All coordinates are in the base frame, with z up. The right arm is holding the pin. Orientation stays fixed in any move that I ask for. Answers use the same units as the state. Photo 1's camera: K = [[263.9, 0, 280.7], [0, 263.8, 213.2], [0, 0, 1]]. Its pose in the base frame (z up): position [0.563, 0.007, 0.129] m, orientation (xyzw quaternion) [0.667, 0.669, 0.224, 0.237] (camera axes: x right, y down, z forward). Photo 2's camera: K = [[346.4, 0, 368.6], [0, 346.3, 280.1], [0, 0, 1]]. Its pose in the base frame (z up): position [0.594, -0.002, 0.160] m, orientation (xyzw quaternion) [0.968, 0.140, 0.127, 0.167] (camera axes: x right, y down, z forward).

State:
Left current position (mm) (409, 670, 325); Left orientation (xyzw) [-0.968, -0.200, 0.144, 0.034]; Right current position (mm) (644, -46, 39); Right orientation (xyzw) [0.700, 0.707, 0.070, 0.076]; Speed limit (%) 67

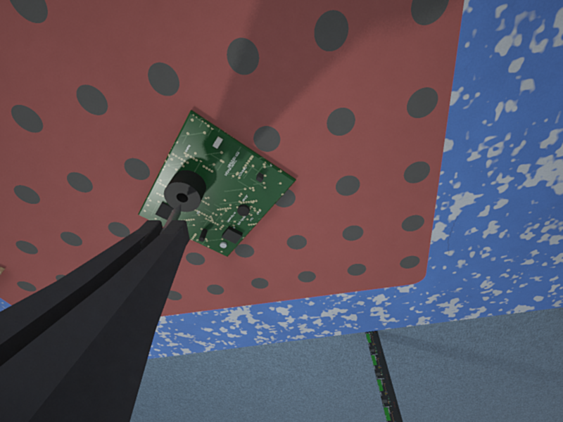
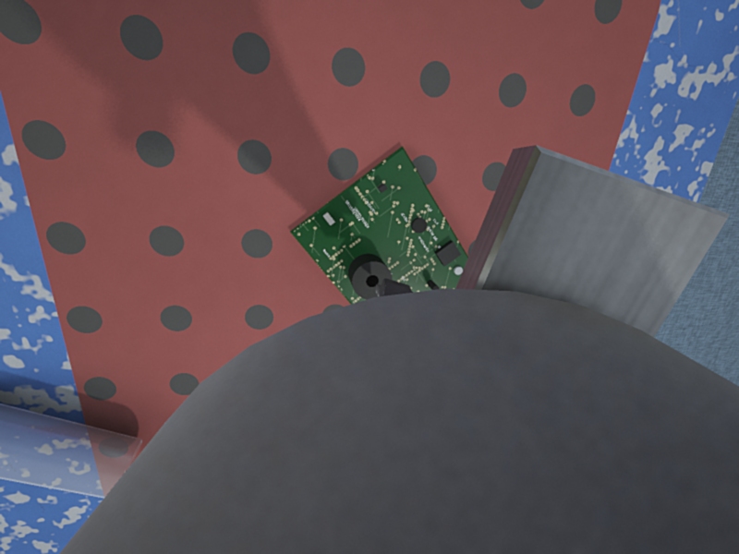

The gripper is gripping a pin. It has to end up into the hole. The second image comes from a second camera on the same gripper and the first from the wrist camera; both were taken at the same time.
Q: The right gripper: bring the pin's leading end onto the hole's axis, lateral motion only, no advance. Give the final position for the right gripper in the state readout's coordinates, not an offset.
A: (643, -46, 39)

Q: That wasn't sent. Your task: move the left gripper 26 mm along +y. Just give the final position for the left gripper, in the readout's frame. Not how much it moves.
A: (409, 696, 325)

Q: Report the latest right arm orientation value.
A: [0.700, 0.707, 0.070, 0.076]
